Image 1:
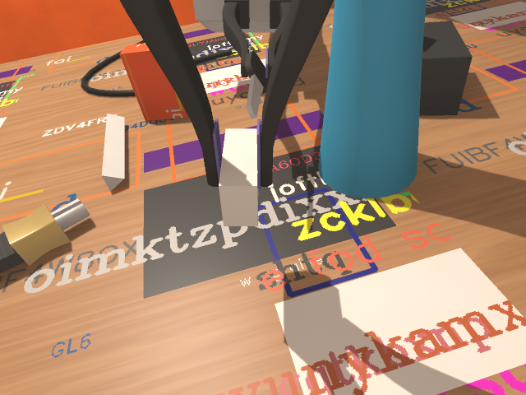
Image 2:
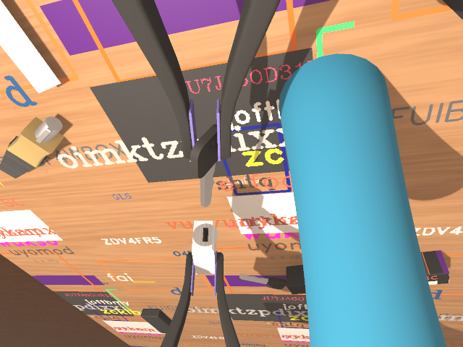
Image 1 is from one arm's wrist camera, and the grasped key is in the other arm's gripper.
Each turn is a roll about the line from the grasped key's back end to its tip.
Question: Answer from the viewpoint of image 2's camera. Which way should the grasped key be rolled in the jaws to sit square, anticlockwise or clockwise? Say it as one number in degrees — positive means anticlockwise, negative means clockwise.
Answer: 32
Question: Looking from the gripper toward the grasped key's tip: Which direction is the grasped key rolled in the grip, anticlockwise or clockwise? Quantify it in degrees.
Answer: clockwise, 32°
